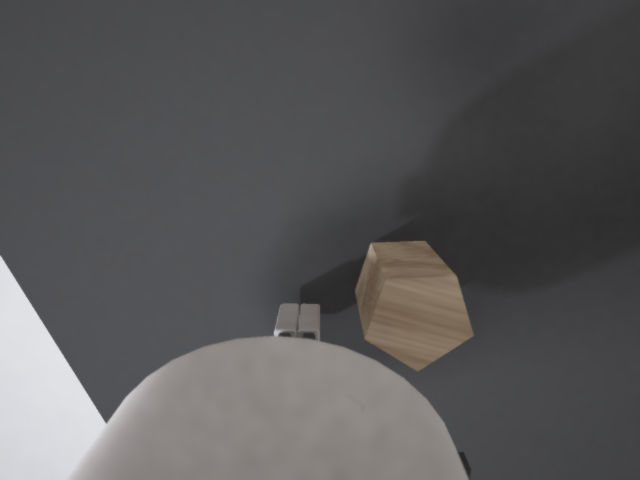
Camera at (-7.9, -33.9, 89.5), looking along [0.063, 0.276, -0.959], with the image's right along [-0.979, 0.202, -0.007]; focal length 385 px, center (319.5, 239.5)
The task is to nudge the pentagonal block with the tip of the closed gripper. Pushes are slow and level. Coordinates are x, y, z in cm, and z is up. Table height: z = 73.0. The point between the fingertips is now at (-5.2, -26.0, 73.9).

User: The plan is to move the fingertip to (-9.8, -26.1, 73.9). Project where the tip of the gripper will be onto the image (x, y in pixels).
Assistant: (400, 298)

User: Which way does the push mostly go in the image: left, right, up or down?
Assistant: right

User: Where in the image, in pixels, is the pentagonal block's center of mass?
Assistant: (407, 296)

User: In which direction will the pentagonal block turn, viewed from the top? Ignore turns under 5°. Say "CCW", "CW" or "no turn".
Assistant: CCW

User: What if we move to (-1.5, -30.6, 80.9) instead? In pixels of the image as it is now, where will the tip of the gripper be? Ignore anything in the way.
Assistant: (102, 316)

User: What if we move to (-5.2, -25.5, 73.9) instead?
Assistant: (302, 327)

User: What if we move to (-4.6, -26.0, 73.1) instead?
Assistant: (288, 312)
